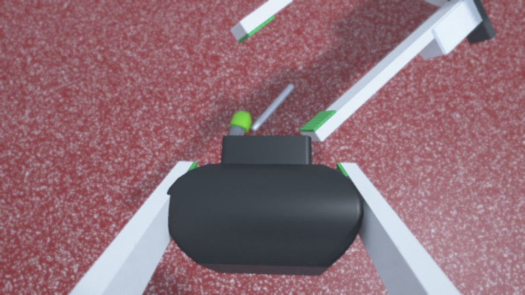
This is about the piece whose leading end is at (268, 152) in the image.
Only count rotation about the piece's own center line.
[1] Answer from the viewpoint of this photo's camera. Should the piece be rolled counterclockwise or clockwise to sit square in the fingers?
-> clockwise
